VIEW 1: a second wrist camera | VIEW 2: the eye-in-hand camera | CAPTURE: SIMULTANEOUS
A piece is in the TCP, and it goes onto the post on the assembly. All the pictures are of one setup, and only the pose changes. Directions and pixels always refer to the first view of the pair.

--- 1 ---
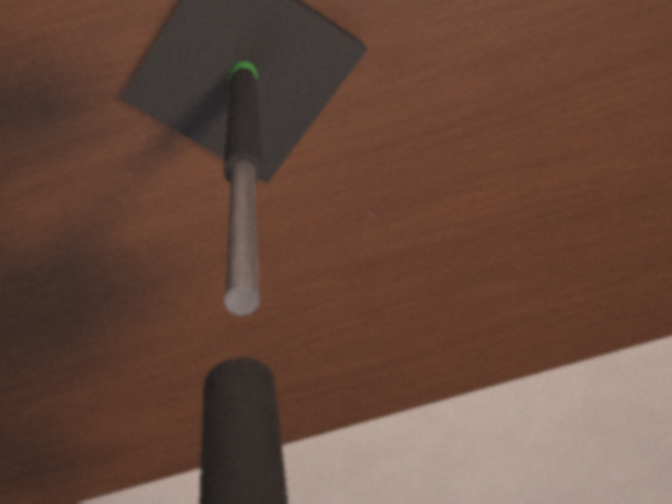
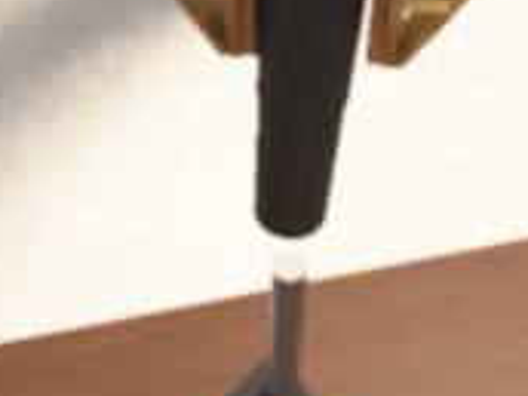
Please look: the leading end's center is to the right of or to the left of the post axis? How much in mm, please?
0.3 mm left
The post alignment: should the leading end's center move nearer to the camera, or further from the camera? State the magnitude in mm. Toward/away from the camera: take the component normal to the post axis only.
1.8 mm nearer

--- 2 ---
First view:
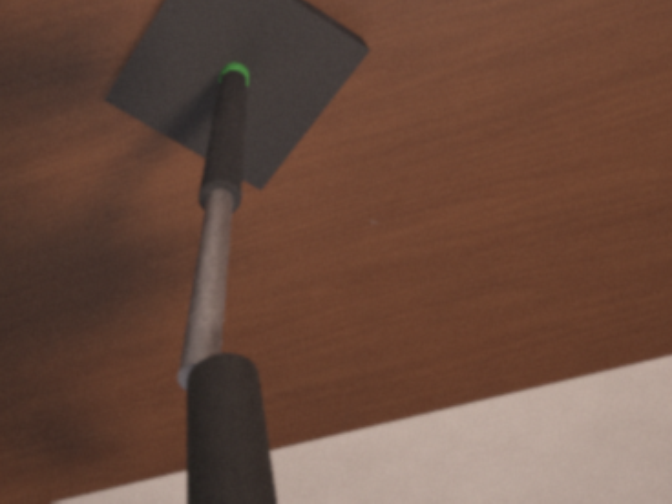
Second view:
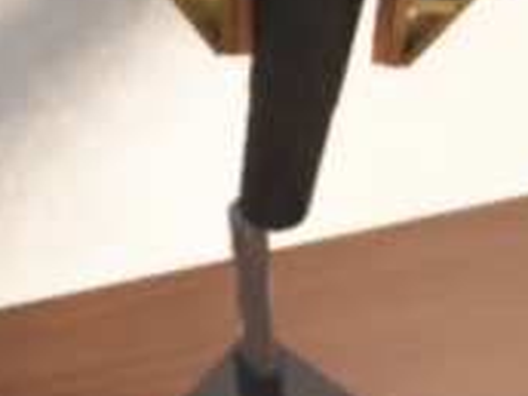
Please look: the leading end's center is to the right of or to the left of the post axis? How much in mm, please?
3.8 mm right
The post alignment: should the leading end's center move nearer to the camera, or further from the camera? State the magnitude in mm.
1.3 mm further

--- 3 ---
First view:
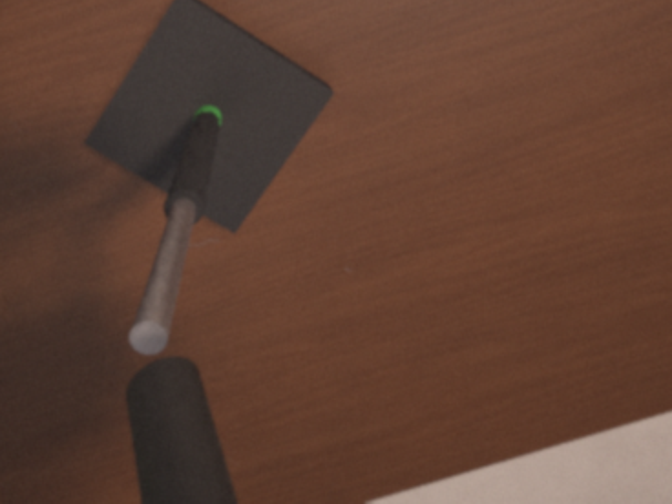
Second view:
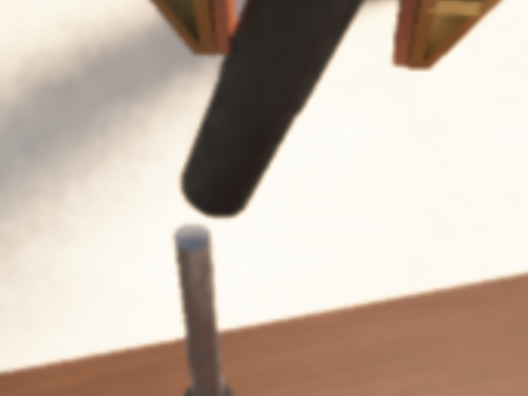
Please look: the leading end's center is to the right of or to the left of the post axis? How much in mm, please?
4.0 mm right
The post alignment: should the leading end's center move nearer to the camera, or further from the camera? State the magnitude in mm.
1.2 mm further

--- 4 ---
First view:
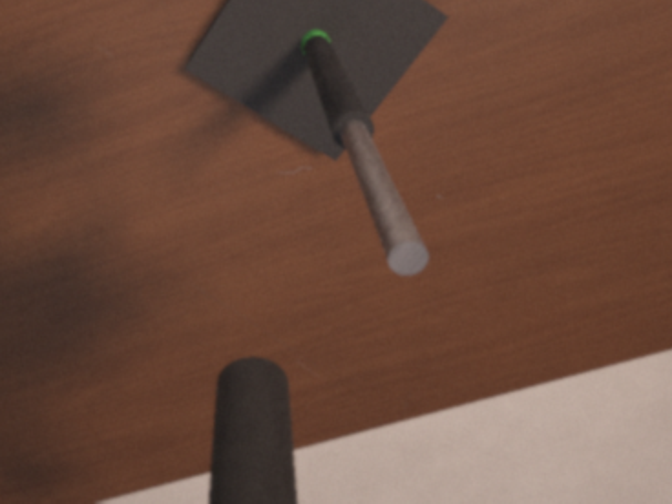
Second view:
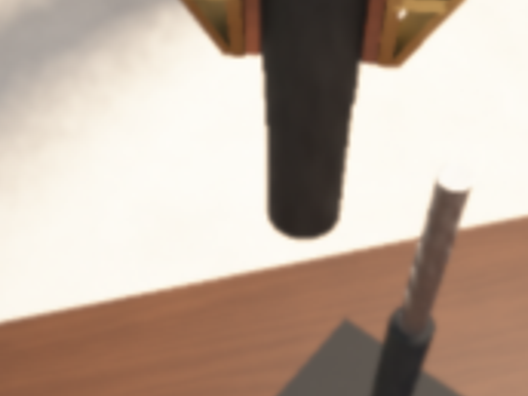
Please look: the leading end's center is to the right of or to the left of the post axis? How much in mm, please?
27.7 mm left
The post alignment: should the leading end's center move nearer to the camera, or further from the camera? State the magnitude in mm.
11.8 mm nearer
